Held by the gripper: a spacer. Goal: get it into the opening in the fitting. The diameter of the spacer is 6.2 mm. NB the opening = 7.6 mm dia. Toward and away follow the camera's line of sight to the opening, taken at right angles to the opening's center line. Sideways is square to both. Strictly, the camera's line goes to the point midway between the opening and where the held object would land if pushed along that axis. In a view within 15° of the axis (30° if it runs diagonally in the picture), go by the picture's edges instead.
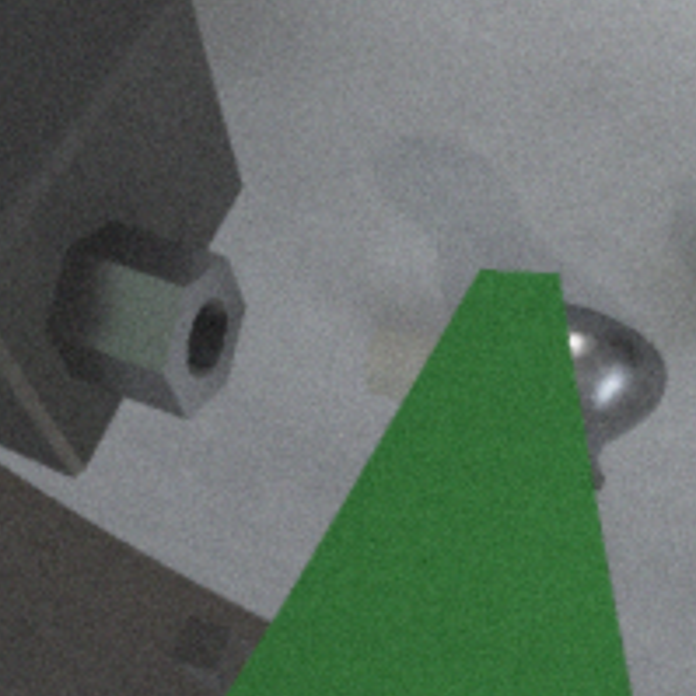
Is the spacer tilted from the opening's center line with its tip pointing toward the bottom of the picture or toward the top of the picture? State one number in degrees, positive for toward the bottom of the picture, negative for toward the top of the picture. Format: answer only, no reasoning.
4

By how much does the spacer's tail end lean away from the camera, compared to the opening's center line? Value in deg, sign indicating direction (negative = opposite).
-3

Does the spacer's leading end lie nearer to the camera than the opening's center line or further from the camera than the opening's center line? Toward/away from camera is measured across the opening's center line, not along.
Nearer

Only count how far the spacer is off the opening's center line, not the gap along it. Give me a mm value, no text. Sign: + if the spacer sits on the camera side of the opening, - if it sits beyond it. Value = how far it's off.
1.9
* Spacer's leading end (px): [378, 359]
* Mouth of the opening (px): [207, 338]
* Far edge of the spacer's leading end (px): [390, 362]
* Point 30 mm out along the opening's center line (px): [539, 426]
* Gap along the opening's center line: 16.2 mm
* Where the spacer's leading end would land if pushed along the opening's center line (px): [205, 309]
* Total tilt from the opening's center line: 4°
